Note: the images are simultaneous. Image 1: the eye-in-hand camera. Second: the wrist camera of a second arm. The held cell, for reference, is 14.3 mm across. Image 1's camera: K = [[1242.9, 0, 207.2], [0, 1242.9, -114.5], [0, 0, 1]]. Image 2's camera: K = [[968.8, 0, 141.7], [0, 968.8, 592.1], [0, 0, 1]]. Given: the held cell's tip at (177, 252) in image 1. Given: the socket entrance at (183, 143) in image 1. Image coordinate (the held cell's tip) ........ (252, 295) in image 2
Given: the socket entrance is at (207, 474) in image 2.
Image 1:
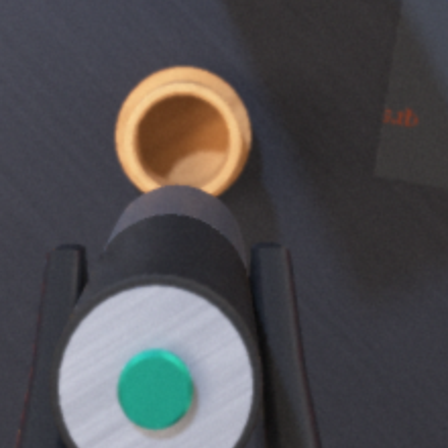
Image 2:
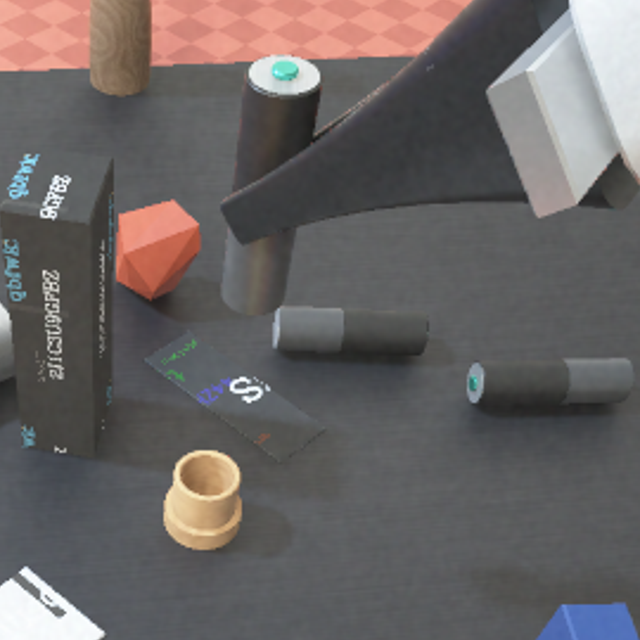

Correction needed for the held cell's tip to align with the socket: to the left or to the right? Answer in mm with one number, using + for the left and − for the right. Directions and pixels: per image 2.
+4.8
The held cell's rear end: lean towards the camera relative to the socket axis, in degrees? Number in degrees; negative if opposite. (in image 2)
+1
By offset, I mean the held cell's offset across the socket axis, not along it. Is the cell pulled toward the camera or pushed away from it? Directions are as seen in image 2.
pulled
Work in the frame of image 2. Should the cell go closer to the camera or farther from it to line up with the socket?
Farther
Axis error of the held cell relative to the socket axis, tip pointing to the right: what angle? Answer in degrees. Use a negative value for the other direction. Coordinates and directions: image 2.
+1
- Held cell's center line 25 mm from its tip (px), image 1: (168, 304)
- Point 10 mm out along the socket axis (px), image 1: (182, 149)
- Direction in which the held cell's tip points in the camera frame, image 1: [0.00, 0.12, 0.99]
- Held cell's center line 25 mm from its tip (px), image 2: (267, 196)
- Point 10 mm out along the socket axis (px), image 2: (210, 450)
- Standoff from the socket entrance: 65.2 mm
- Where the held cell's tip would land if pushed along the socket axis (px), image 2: (223, 484)
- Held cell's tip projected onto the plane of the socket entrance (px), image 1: (180, 179)
